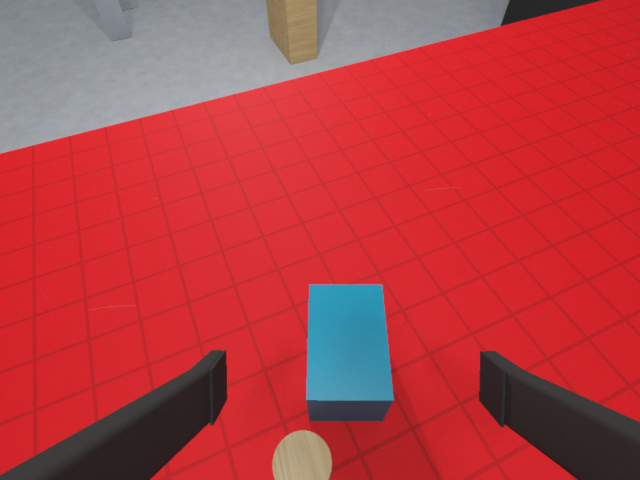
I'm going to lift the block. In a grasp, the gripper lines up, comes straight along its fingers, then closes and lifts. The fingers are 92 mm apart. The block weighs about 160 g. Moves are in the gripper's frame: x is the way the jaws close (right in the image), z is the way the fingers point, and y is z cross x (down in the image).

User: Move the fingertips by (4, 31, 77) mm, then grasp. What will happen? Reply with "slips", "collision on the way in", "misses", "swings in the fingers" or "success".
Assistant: success
